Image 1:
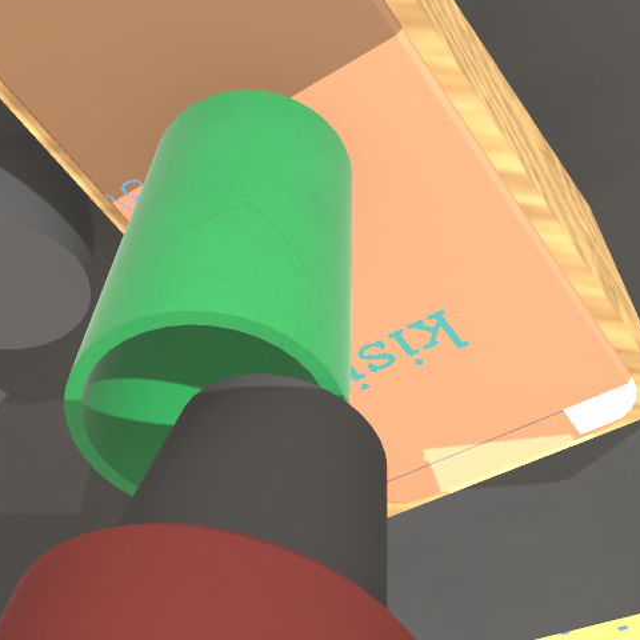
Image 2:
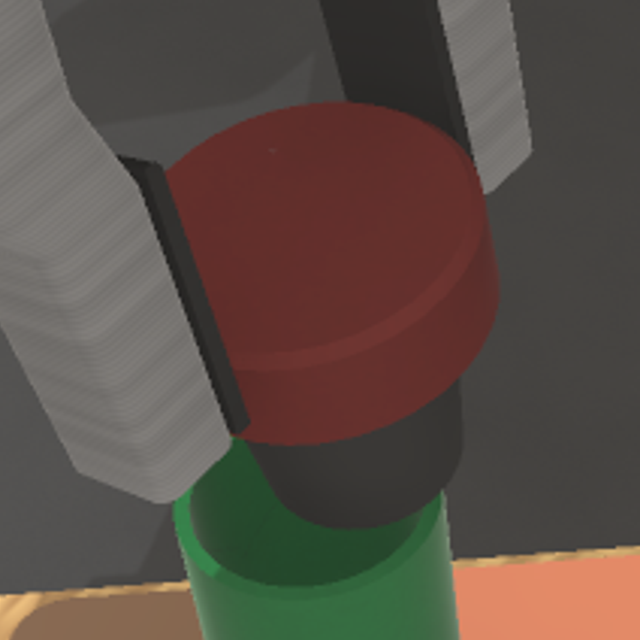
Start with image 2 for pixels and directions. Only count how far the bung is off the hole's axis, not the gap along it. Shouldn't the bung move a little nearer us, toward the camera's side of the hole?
Yes

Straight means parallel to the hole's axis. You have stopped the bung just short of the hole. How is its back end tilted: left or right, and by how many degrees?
Left, 5°

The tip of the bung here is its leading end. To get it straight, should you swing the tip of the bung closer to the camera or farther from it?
closer

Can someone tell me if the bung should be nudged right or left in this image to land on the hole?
It should be nudged left.

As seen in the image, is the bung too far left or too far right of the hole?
Too far right

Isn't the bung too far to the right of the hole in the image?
Yes
